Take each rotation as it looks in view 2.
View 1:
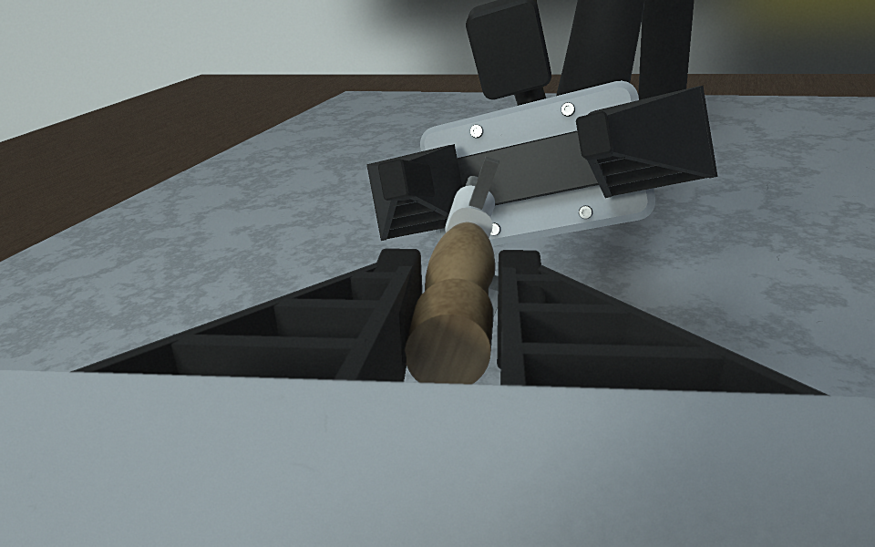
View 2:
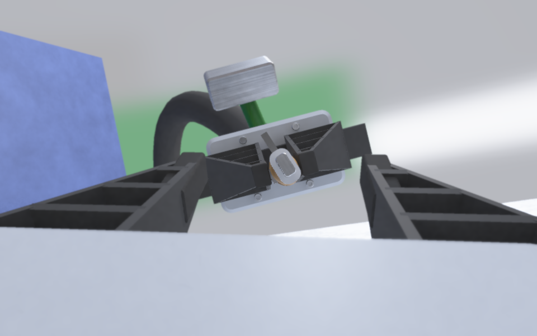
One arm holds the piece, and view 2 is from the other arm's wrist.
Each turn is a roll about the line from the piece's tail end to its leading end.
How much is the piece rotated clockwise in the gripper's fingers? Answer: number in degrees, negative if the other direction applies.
-18

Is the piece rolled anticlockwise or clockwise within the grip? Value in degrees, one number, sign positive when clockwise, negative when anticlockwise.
-18
